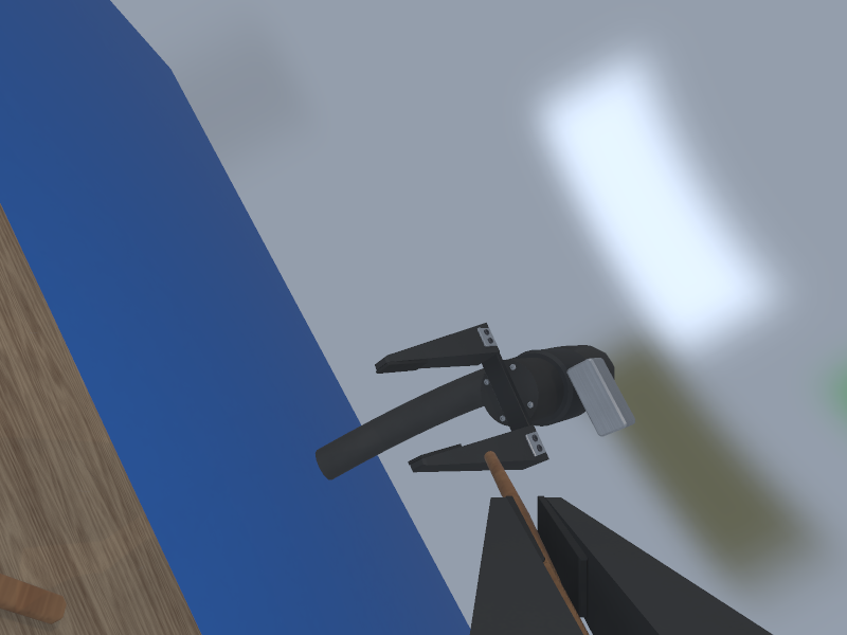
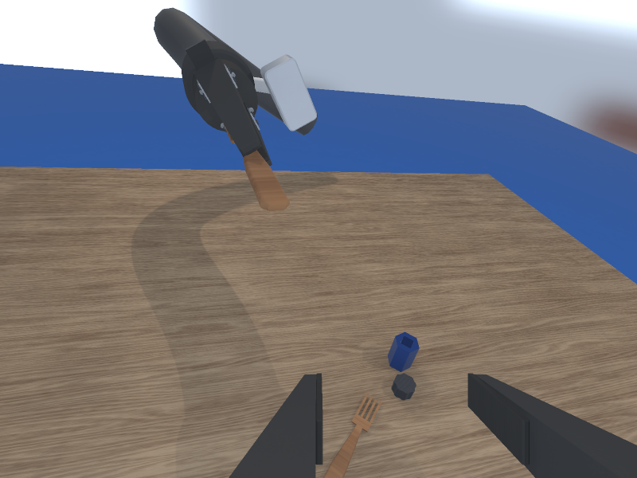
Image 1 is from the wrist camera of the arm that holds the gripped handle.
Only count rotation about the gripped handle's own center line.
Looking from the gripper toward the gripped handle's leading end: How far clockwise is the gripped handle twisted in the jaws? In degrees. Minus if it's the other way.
-29

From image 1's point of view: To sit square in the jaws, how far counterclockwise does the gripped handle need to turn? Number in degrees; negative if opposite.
-29
